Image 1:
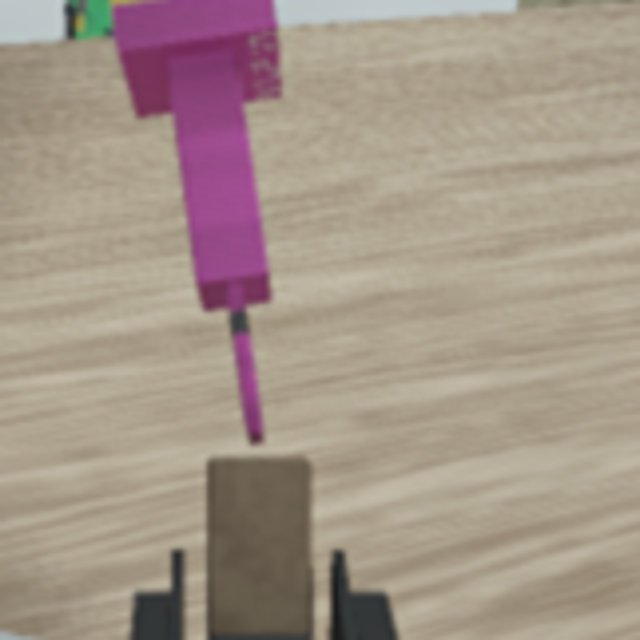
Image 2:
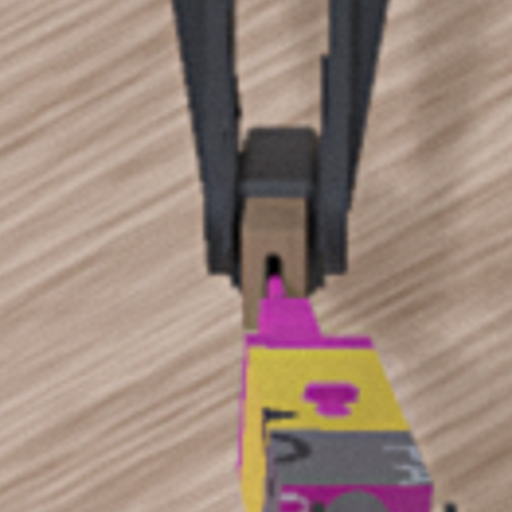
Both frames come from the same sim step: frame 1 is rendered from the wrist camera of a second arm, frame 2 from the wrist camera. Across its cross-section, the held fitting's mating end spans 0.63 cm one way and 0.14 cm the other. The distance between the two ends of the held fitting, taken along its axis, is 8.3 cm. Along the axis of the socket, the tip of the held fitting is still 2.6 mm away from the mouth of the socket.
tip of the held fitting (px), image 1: (256, 438)
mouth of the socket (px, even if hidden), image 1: (256, 471)
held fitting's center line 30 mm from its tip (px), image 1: (200, 54)
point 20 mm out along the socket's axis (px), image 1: (253, 205)
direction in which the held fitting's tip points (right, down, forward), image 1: [0.13, 0.96, -0.25]
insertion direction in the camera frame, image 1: [0.00, 0.96, -0.29]
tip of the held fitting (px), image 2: (272, 301)
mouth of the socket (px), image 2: (273, 282)
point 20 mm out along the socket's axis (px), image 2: (267, 354)
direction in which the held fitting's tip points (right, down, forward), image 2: [-0.13, -0.35, 0.93]
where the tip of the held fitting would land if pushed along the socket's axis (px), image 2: (273, 292)
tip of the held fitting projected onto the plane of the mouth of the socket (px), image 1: (256, 475)

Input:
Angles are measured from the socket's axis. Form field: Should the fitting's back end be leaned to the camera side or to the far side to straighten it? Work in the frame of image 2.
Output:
The back end should be leaned 2.4° to the far side.

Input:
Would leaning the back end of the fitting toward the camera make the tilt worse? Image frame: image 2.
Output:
Yes

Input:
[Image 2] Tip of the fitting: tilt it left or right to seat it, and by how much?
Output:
Right by 7.4°

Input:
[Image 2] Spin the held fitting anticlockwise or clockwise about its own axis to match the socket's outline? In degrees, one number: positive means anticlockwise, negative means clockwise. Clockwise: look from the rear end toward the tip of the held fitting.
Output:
4.0

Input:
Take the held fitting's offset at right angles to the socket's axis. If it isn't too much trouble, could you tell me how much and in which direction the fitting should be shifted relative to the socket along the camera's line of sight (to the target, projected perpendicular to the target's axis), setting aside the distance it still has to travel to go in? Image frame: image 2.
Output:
1.3 mm toward the camera
